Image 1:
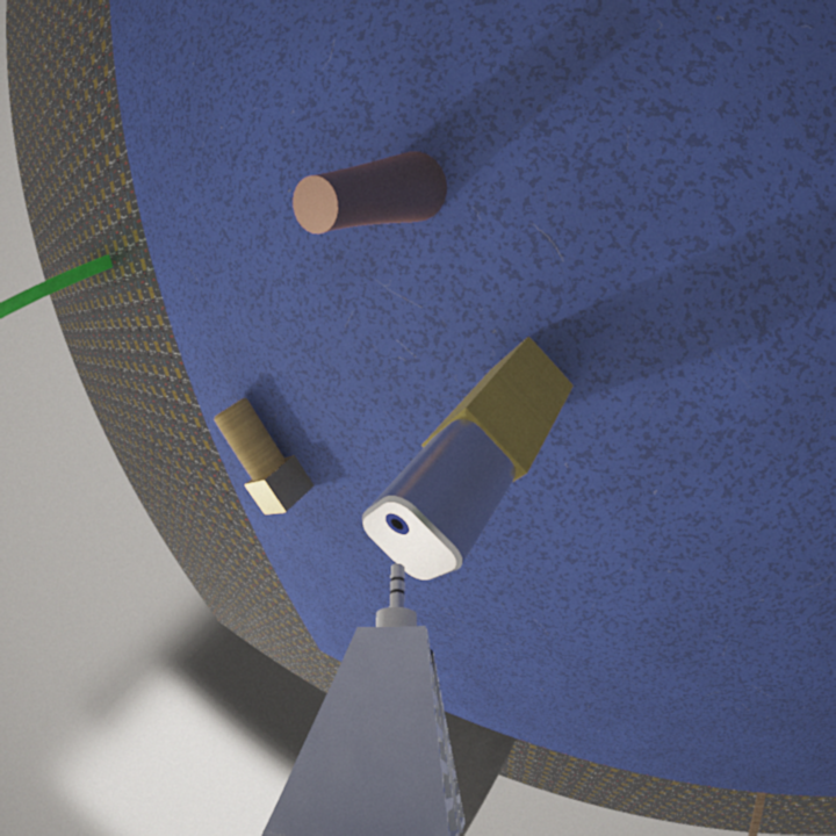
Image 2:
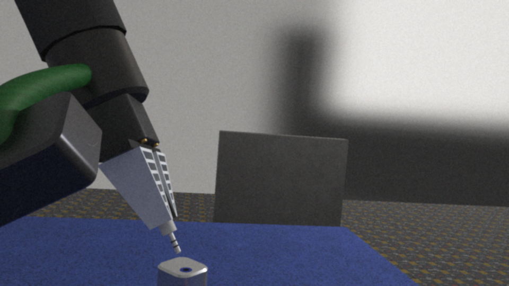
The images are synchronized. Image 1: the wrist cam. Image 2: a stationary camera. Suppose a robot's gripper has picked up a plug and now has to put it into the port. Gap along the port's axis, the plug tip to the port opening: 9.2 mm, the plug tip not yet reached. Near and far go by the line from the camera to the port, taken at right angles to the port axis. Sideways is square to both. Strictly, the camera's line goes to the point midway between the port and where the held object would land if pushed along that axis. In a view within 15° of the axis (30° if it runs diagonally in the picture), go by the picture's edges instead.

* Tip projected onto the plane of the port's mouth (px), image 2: (177, 266)

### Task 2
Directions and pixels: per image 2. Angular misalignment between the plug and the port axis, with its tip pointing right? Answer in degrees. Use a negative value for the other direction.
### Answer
28

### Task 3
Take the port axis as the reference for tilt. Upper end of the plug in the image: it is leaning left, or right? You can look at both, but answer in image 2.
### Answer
left
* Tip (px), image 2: (178, 252)
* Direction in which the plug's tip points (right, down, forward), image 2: [0.42, 0.90, -0.06]
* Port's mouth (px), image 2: (185, 269)
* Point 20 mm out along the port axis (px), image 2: (187, 239)

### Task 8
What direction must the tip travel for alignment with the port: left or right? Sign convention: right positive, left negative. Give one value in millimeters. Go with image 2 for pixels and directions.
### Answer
5

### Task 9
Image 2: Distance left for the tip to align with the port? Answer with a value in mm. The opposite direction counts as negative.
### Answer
-5
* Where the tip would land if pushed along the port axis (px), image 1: (416, 541)
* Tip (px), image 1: (398, 565)

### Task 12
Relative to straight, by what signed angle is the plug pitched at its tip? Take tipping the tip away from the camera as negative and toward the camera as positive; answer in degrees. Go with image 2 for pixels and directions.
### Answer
+14°

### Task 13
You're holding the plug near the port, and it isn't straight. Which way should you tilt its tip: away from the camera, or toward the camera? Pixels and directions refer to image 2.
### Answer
away
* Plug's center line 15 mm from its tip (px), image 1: (396, 618)
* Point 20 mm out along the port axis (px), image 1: (353, 576)

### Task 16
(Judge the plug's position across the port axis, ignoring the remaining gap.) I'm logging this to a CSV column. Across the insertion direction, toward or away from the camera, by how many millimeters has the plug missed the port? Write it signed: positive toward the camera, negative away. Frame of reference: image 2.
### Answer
-5

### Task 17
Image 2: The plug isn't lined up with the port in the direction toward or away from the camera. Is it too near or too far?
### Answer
Too far
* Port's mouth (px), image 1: (397, 524)

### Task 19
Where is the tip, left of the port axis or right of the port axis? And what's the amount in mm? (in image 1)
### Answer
Right, 7 mm

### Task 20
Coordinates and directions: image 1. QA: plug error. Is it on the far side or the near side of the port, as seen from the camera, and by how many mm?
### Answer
Far side, 1 mm

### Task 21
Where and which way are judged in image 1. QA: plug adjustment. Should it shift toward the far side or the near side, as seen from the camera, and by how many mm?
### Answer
Near side, 1 mm
